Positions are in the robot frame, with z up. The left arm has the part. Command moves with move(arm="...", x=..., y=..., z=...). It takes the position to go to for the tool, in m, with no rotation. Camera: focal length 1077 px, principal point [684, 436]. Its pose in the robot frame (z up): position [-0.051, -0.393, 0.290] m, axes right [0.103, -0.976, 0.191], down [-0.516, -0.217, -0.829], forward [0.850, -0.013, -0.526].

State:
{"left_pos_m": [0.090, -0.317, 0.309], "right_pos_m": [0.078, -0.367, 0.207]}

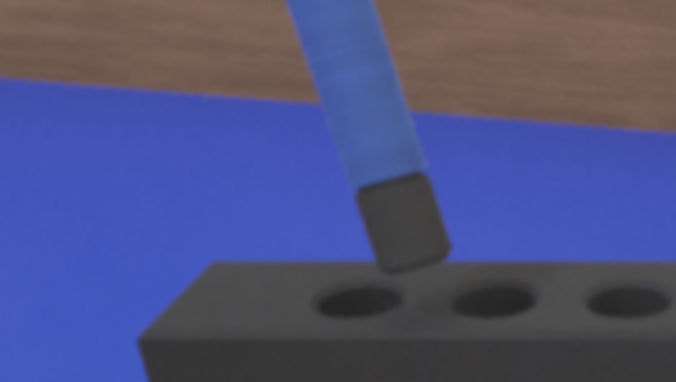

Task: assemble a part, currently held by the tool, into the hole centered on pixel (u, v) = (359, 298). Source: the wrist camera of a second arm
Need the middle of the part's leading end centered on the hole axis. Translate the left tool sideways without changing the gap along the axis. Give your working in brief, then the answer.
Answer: Now at [0.090, -0.317, 0.309]
Move by [0.003, 0.010, -0.002]
x: 0.090 + 0.003 = 0.093
y: -0.317 + 0.010 = -0.307
z: 0.309 - 0.002 = 0.307
So: move(arm="left", x=0.093, y=-0.307, z=0.307)
